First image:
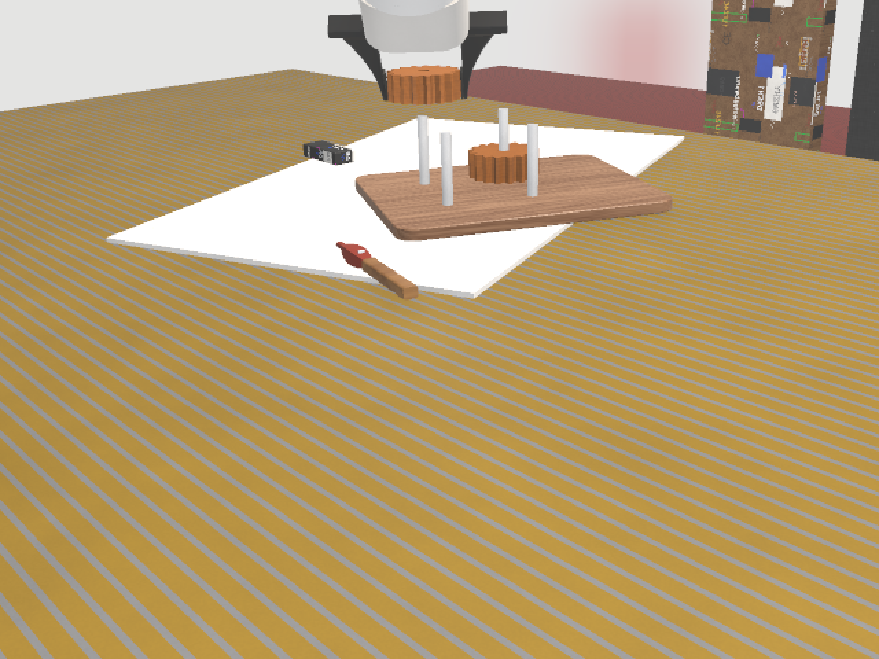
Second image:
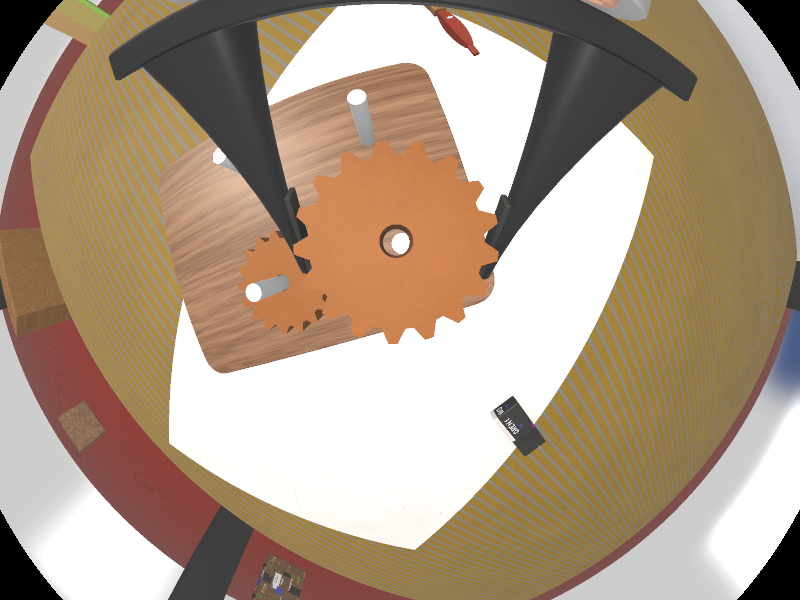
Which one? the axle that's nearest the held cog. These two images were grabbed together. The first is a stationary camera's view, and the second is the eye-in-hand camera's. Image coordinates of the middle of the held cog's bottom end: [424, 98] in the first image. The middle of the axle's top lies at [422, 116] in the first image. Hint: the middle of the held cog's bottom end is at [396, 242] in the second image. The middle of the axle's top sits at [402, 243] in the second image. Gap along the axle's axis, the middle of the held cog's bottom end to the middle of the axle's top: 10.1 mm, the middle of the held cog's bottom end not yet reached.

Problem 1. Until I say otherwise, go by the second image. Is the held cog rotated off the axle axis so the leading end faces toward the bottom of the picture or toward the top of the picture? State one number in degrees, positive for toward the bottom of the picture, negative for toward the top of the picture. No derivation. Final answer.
-0.2
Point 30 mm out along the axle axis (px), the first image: [420, 63]
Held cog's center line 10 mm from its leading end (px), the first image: [423, 81]
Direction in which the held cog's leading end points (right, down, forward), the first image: [0.03, 0.92, 0.38]
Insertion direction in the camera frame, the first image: [0.03, 0.92, 0.38]
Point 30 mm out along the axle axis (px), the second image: [406, 241]
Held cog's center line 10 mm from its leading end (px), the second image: [396, 241]
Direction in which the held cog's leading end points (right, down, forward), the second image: [-0.01, -0.19, 0.98]
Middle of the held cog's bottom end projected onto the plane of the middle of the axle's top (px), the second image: [396, 242]
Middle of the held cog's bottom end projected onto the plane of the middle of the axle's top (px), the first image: [425, 115]

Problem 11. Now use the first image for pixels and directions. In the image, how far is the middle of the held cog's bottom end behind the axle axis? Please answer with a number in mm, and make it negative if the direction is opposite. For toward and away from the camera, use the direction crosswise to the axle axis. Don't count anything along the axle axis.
-0.2
